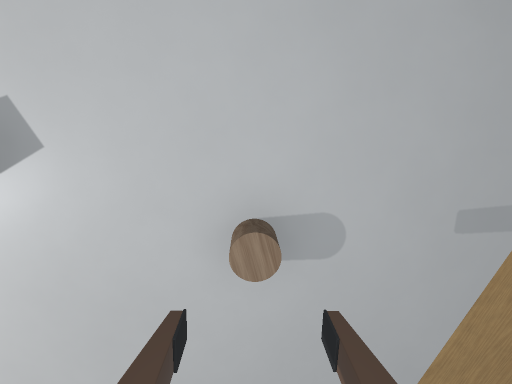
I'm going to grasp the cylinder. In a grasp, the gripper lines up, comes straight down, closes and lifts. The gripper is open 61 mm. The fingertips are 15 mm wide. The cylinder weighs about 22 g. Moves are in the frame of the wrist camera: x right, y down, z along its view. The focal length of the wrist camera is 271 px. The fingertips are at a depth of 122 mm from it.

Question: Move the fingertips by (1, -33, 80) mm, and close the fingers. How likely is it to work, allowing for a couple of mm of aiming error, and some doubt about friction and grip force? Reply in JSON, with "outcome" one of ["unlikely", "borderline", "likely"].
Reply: {"outcome": "borderline"}

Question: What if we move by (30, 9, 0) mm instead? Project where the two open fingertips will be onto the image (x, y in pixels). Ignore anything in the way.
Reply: (254, 344) and (388, 344)

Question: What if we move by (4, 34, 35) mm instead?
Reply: (210, 352) and (314, 351)

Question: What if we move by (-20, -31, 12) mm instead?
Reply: (153, 249) and (277, 250)

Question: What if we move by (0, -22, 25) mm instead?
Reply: (198, 261) and (310, 262)

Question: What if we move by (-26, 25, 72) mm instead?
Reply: (176, 309) and (261, 309)

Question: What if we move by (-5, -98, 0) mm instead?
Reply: (176, 103) and (311, 107)
